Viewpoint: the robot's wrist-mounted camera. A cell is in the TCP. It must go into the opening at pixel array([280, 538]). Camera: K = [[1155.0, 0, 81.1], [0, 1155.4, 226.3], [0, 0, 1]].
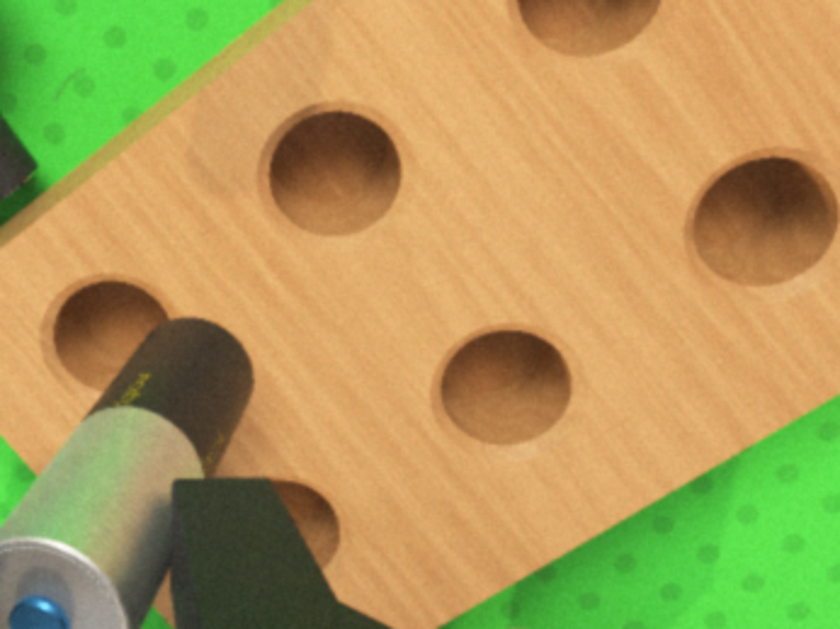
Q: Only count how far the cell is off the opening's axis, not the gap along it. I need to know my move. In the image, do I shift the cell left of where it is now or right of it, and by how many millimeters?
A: Right of it, 10.8 mm
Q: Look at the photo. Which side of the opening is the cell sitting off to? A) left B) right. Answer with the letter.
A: A
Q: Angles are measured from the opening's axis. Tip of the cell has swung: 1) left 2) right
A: 2
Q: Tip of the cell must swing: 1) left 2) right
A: 1
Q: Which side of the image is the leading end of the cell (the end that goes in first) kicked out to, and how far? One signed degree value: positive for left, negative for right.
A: -11°
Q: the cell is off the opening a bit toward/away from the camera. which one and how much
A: toward, 29.0 mm
